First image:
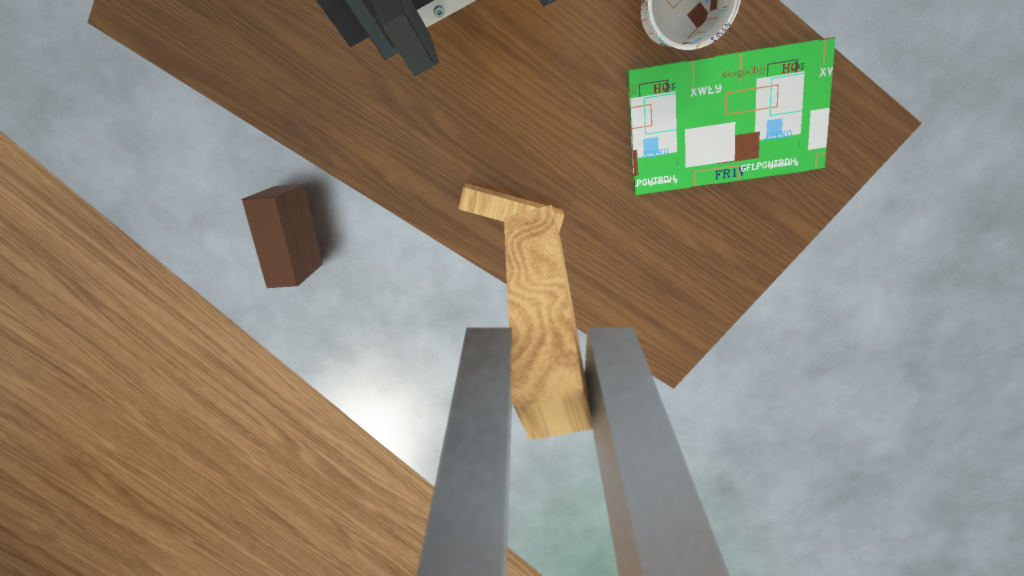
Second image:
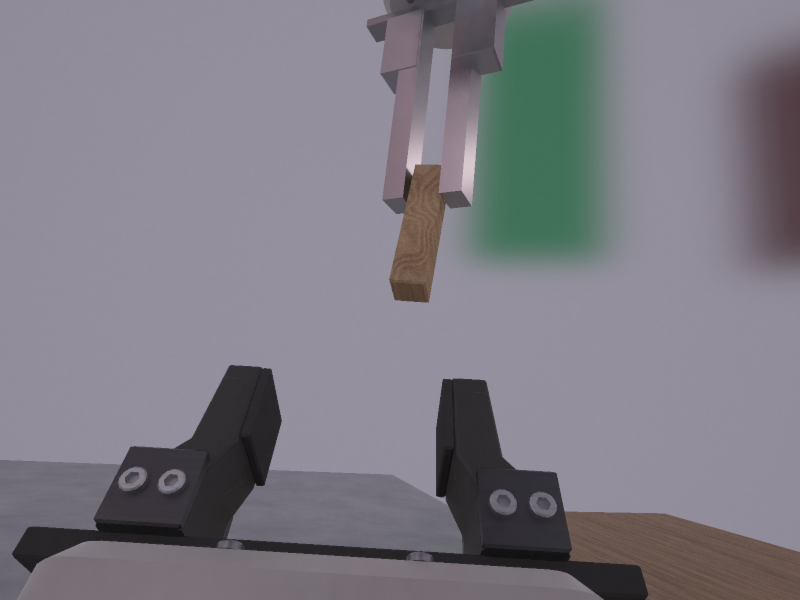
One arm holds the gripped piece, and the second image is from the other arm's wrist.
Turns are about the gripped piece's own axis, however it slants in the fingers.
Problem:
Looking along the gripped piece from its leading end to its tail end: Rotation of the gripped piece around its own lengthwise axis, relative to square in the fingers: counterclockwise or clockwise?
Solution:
clockwise

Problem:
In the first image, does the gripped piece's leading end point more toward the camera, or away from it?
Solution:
away

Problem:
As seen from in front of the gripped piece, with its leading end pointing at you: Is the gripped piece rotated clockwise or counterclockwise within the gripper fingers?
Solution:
clockwise

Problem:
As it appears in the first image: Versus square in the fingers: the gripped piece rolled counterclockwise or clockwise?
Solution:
counterclockwise

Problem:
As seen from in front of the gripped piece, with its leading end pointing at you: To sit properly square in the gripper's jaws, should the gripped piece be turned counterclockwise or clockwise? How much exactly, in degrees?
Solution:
14° counterclockwise
